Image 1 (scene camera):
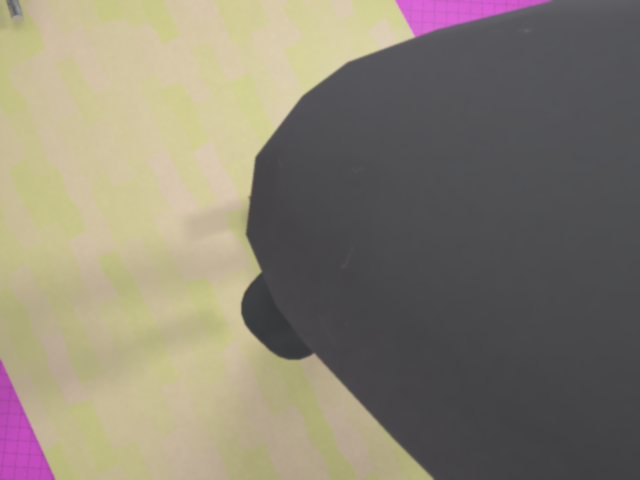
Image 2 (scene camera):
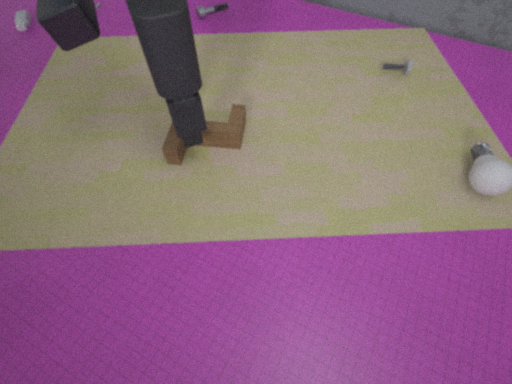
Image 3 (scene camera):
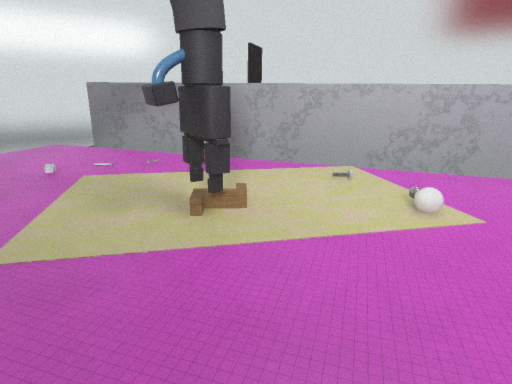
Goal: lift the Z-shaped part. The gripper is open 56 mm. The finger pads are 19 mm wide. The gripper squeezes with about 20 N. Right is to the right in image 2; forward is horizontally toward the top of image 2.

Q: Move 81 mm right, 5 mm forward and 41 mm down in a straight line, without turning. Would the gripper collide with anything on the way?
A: Yes
